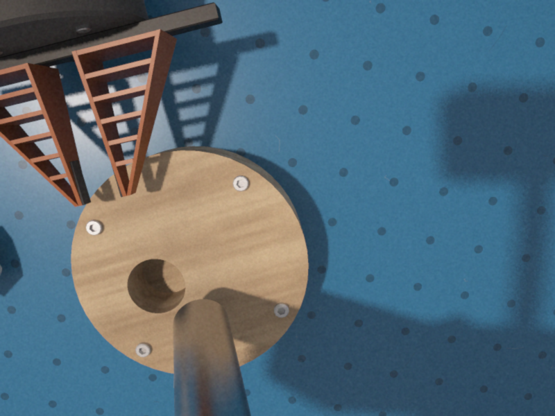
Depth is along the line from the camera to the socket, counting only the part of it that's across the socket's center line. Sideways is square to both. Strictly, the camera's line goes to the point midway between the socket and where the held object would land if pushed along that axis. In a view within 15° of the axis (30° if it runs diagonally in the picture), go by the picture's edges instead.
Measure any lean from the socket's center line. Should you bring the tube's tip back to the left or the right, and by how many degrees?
The right, 14°
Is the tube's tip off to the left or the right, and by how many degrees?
The left, 14°
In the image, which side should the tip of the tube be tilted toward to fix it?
Right
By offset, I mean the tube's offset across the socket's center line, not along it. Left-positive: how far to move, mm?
24.9 mm
